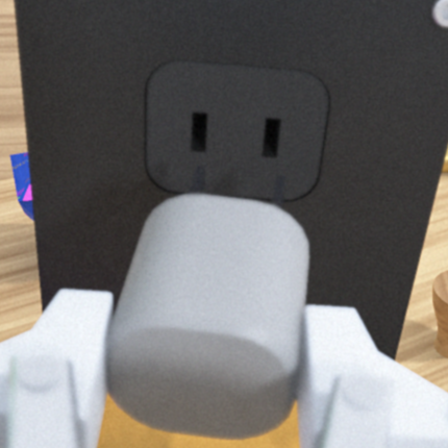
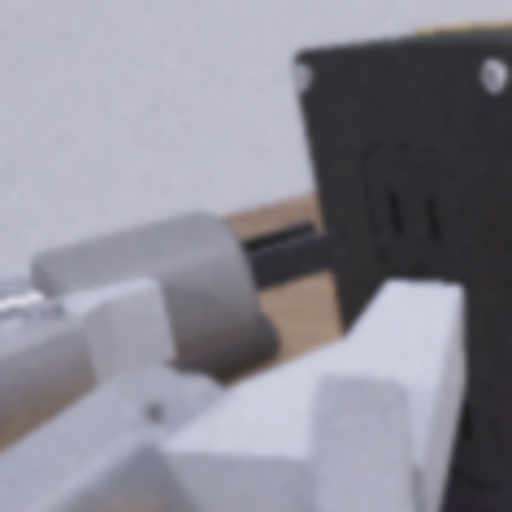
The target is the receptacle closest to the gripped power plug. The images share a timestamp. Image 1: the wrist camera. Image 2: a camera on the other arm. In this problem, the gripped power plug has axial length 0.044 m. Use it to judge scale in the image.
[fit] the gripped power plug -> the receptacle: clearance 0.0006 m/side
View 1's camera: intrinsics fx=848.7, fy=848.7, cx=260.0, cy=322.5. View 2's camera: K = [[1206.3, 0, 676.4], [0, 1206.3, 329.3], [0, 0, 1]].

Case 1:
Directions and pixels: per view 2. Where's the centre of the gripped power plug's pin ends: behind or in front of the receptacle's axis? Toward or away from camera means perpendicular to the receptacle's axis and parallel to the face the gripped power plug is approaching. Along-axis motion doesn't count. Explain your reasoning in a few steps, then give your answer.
View 2: tip at [332, 240], receptacle at [414, 216]
View 1: tip at [239, 186], receptacle at [235, 135]
Let g be the gap along the axis, d the offset away from view 2's camera, and s the offset downward in view 2
s ≈ 0.7 mm
In view 2 it looks 14.2 mm out along the axis: 0.87 g + 0.5 d = 14.2
In view 1 it looks 0.9 mm across the axis (right is positive): -0.99 d + 0.16 s = 0.9
Solving: g = 16.8 mm, d = -0.8 mm
Final answer: In front

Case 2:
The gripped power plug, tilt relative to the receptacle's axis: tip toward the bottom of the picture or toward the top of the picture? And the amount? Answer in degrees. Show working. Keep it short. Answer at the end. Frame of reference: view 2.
Tip at [332, 240]
20 mm back along its center line: [217, 275]
If it were straight, that would be at [219, 268]
The difference has a component of 5.9 px toward the bottom of the picture
At about 6.3 px/mm, that's 5.9 / 6.3 = 0.9 mm
Its tail end leans asin(0.9 / 20) = 3° that way, so its tip points toward the top of the picture
Final answer: Up, 3 degrees

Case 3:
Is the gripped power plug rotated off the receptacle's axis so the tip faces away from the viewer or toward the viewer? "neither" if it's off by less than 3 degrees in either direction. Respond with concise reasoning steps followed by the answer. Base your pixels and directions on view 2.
If it were straight, the gripped power plug would be seen about 64° from end-on
It's seen about 70° from end-on
Its tail end leans 70 - 64 = 6° away from the viewer, so its tip points toward the viewer
Final answer: Toward

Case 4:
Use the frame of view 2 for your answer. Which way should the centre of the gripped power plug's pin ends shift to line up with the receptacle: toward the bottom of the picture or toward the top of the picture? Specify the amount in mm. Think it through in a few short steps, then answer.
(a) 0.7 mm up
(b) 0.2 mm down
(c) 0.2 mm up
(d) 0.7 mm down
Tip at [332, 240], receptacle at [414, 216]
Gap along the axis ≈ 16.9 mm
Pushed straight in, it lands at [417, 219]
Its miss has a component of 3.8 px toward the bottom of the picture
Scale that way ≈ 5.63 px/mm
Offset = 3.8 / 5.63 = 0.7 mm
Final answer: a
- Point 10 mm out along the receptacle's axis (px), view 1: [234, 162]
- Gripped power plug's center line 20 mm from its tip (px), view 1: [223, 263]
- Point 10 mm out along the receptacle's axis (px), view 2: [364, 228]
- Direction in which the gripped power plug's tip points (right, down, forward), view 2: [0.77, -0.32, 0.55]
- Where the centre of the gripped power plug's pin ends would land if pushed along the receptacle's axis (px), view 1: [240, 138]

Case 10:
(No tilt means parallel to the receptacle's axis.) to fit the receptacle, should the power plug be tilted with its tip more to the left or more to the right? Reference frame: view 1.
left

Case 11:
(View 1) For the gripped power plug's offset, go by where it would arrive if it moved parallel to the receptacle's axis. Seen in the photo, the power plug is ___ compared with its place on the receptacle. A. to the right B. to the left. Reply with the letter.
A

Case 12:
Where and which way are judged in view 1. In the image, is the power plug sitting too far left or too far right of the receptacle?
Right
